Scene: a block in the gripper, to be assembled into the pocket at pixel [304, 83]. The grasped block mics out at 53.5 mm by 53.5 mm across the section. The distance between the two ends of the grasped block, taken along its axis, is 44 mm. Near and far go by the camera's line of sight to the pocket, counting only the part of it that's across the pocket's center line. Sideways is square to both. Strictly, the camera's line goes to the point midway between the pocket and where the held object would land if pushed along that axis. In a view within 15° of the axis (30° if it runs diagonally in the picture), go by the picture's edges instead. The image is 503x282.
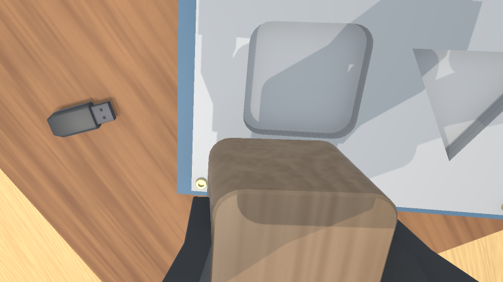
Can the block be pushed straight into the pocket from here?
No. Swing the block's back end 5° to the left, pivoting on its leading end. Shift the block 33 mm to the right and 30 mm toward the viewer. Then slide it straight in.
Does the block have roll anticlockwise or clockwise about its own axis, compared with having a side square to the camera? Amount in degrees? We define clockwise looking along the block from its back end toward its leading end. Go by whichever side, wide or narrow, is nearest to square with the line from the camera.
clockwise, 24°
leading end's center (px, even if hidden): (269, 196)
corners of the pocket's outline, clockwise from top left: (251, 20), (377, 24), (352, 140), (241, 133)
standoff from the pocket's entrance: 37 mm
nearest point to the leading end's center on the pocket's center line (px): (323, 104)
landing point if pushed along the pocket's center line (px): (262, 159)
